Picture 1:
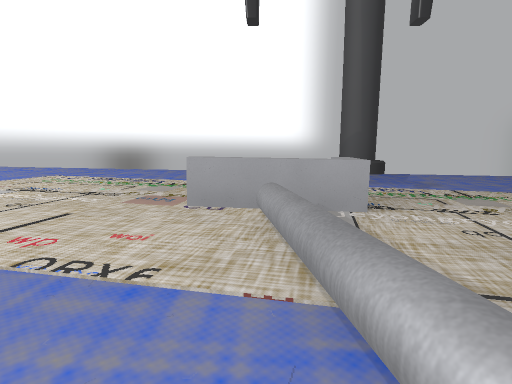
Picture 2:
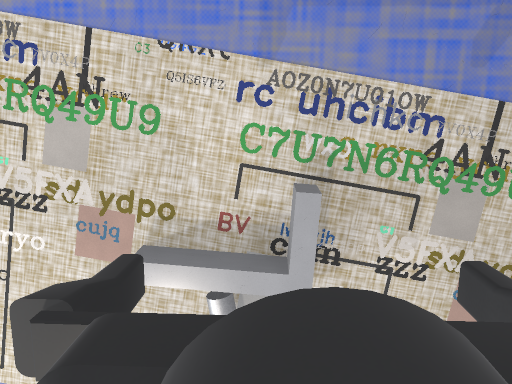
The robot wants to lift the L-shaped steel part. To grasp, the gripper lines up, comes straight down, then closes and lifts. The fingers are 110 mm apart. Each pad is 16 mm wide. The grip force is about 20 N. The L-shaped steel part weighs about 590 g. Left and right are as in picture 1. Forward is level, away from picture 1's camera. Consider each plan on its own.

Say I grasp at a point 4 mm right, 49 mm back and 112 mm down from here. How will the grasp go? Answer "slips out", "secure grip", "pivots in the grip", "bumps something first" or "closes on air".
bumps something first

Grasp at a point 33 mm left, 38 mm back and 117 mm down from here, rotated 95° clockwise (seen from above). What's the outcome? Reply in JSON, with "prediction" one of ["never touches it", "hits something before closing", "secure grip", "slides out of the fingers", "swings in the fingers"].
{"prediction": "hits something before closing"}

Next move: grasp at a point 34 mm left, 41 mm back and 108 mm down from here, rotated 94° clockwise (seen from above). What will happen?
It's held firmly, and lifts cleanly.

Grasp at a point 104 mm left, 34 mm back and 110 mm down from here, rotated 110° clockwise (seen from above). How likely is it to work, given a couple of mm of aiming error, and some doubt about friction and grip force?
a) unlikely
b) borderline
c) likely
a

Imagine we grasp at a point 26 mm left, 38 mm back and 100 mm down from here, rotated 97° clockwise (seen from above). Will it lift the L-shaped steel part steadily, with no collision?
Yes
